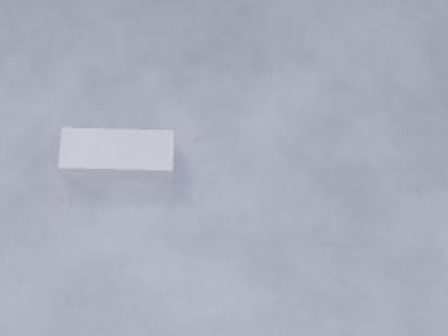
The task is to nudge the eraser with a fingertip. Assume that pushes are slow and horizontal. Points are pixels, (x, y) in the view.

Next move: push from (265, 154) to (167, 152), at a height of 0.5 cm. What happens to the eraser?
It slides along with almost no turn.
